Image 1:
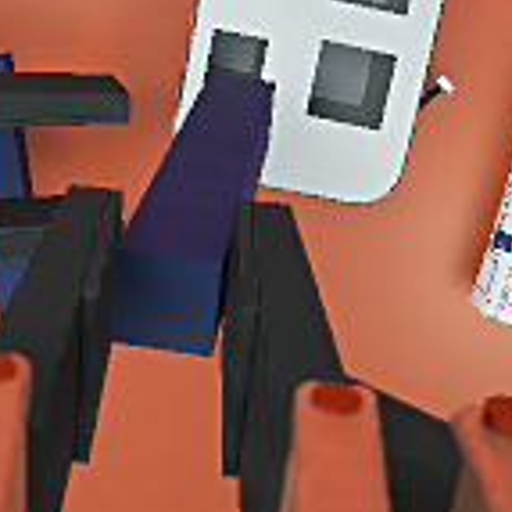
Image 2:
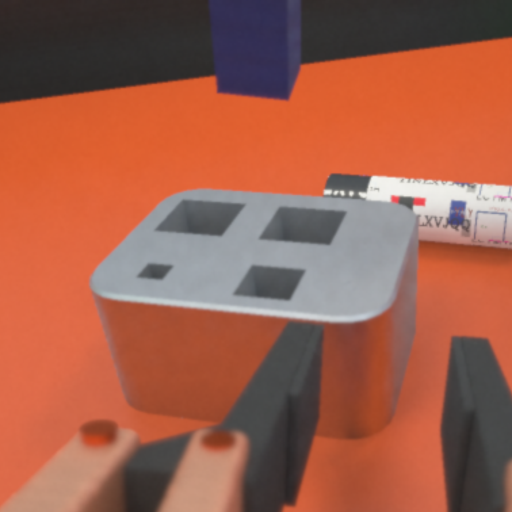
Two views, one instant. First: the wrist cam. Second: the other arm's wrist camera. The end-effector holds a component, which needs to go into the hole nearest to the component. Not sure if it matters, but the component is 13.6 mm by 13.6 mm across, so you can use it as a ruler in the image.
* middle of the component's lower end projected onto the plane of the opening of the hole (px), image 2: (282, 283)
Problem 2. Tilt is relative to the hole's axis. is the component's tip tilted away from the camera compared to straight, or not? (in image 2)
yes
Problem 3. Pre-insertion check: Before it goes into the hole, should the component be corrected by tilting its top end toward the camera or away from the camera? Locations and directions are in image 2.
Its top end should be tilted 9° away from the camera.
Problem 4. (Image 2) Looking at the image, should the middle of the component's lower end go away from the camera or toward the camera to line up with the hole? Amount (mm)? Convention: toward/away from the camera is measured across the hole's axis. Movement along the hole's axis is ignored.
away, 1.3 mm
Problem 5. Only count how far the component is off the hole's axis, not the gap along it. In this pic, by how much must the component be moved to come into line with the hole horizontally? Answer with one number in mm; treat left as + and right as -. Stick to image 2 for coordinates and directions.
+2.8 mm
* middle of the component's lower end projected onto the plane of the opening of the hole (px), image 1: (232, 73)
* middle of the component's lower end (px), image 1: (239, 109)
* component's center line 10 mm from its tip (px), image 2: (257, 27)
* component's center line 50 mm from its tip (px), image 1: (205, 198)
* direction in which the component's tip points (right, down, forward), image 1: [0.21, -0.40, 0.89]
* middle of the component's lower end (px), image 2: (260, 80)
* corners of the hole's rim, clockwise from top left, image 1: (213, 27), (269, 39), (257, 94), (202, 83)
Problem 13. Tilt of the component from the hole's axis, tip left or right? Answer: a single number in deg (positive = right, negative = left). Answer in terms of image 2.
-4
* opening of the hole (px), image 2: (270, 282)
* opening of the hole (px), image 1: (235, 61)
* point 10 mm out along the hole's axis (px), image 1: (237, 67)
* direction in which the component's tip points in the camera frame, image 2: [-0.06, 0.68, 0.73]
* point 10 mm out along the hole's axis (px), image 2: (265, 244)
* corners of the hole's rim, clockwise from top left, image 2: (251, 264), (306, 269), (289, 300), (232, 295)
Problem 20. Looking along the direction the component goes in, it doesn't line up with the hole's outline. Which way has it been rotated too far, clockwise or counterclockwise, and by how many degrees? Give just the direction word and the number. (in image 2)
counterclockwise 6
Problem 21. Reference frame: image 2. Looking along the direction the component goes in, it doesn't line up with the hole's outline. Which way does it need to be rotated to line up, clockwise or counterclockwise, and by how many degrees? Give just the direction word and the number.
clockwise 6
